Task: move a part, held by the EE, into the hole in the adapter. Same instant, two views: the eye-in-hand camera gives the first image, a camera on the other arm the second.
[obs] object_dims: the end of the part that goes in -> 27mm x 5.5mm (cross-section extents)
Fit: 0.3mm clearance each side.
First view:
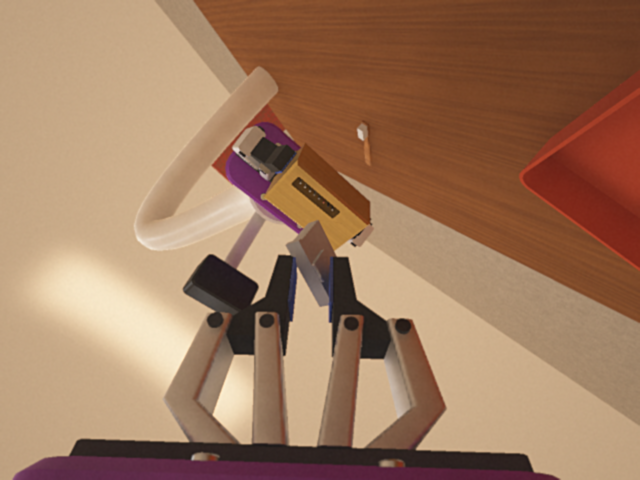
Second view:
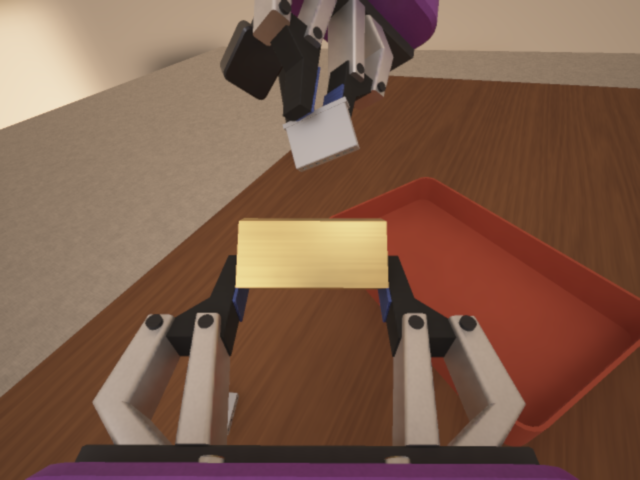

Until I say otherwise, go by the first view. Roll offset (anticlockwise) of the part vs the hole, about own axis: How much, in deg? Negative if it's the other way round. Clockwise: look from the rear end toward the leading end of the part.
-19

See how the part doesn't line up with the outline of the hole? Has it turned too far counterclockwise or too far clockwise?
clockwise

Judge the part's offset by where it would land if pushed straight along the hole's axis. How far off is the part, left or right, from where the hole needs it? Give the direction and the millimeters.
10 mm right

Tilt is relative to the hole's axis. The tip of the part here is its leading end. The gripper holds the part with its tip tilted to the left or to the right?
The tip is tilted to the right.

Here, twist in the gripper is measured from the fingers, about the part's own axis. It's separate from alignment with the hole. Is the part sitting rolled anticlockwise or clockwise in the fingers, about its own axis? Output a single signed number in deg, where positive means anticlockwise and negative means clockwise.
29

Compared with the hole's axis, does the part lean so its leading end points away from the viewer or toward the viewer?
Away

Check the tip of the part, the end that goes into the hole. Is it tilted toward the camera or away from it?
Away from it

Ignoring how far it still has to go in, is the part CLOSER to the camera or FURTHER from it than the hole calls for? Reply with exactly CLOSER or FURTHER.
FURTHER

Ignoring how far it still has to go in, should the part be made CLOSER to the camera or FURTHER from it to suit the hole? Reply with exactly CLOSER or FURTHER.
CLOSER
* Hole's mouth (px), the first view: (316, 198)
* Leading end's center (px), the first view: (327, 248)
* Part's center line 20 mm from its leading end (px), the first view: (310, 274)
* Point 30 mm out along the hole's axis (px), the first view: (306, 235)
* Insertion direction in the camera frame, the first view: [0.13, -0.63, 0.77]
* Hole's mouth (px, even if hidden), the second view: (300, 229)
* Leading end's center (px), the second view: (327, 159)
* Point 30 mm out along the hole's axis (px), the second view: (301, 158)
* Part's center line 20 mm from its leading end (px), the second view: (315, 115)
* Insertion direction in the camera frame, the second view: [0.00, 0.99, -0.16]
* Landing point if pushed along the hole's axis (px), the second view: (327, 230)
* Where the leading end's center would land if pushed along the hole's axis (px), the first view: (333, 210)

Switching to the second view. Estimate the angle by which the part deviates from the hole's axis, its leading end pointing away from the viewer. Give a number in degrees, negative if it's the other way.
1
